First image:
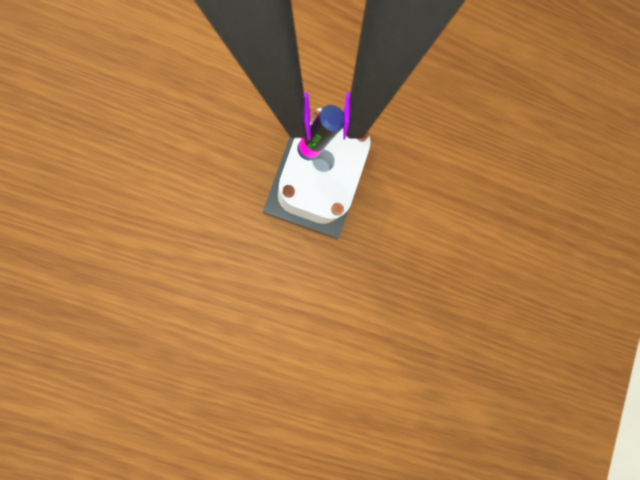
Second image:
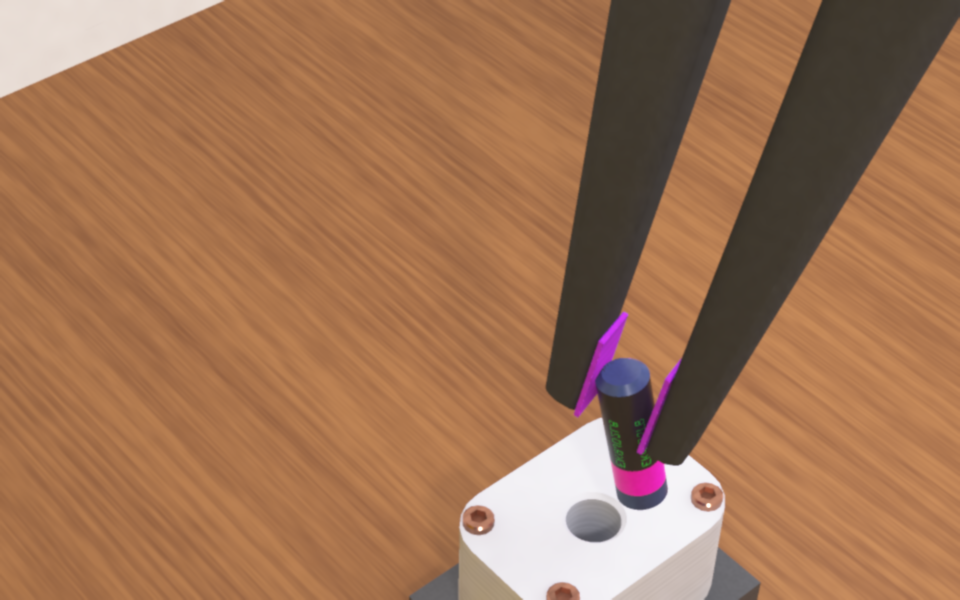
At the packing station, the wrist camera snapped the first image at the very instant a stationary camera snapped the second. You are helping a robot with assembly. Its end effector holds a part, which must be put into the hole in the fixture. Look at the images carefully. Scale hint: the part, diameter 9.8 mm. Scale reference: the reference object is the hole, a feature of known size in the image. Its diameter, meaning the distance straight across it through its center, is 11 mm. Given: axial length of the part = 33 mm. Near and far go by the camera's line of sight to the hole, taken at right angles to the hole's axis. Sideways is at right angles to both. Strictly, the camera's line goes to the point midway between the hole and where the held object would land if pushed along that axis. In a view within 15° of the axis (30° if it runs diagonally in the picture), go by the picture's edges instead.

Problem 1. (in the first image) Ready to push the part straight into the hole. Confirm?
No. Tilt the part's rear end 8° left and 8° closer to the camera, pivoting on its bottom. Shift the part 8.8 mm right and 3.8 mm farther from the camera. Then push it straight in.
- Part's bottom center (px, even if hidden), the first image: (306, 150)
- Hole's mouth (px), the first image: (324, 160)
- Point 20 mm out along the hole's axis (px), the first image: (331, 146)
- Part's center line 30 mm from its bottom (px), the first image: (331, 119)
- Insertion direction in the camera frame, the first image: [-0.15, 0.06, 0.99]
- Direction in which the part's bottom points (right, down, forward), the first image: [-0.33, 0.12, 0.94]
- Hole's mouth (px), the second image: (593, 517)
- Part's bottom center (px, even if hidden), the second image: (643, 495)
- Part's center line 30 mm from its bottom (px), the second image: (623, 382)
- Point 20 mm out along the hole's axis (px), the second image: (600, 448)
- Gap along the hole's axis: 12.5 mm
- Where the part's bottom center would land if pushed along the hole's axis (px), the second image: (637, 537)
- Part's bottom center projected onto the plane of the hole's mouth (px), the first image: (303, 159)
